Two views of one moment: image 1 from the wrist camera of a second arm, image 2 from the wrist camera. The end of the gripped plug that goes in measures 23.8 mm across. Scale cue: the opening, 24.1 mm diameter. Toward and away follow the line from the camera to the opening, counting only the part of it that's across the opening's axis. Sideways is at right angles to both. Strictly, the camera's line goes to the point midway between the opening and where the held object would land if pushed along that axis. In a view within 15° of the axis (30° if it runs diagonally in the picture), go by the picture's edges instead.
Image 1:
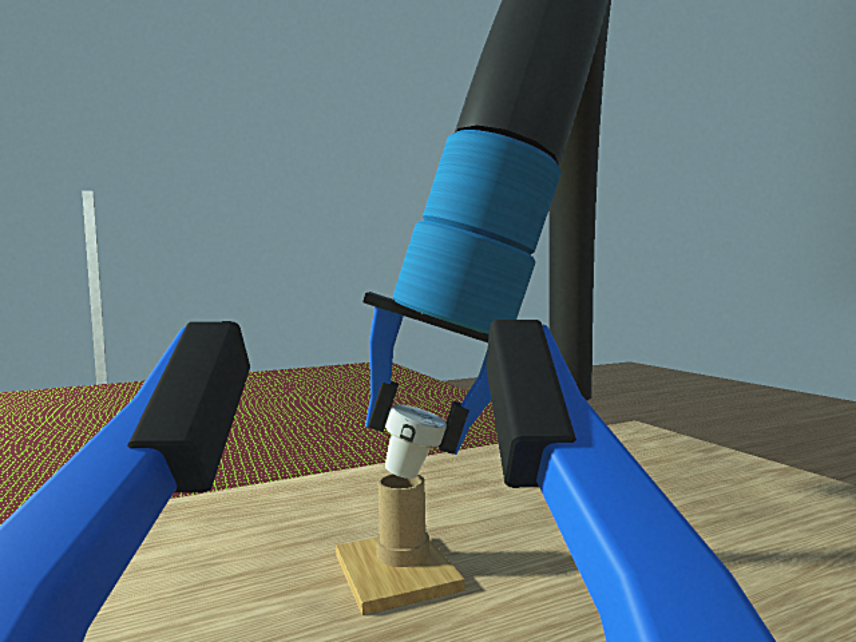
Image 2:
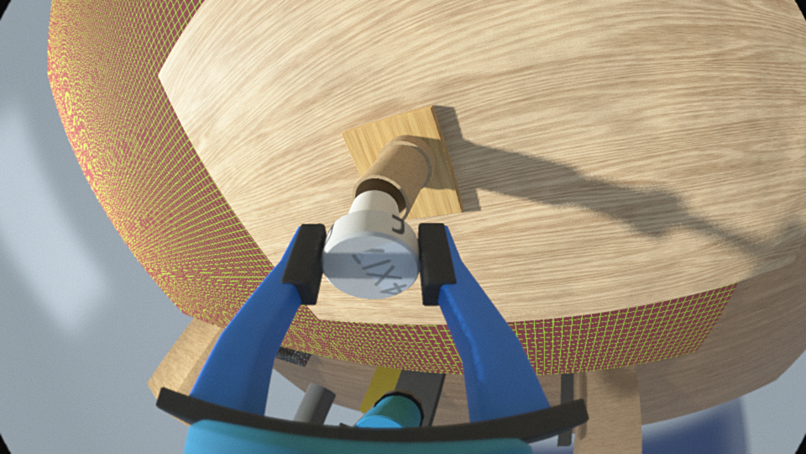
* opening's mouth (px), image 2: (380, 202)
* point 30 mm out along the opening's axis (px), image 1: (400, 429)
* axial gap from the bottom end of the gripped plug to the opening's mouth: 5.9 mm
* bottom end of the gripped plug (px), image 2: (374, 209)
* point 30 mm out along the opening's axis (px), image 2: (350, 247)
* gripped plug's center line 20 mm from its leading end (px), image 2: (372, 241)
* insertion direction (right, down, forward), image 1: [0.02, 1.00, 0.09]
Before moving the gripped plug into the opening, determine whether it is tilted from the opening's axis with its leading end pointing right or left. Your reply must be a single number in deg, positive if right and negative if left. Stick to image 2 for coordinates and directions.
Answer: -17
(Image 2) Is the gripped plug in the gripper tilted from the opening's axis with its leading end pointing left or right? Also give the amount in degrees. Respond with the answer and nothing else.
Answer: left, 17 deg
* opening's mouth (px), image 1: (401, 480)
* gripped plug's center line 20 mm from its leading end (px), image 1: (411, 438)
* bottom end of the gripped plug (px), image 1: (401, 470)
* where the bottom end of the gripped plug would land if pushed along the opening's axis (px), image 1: (401, 480)
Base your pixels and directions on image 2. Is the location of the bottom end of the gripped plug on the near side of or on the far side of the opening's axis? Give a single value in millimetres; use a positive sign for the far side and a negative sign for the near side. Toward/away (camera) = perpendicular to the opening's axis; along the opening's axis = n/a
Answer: 0.0
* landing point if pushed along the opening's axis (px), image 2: (380, 202)
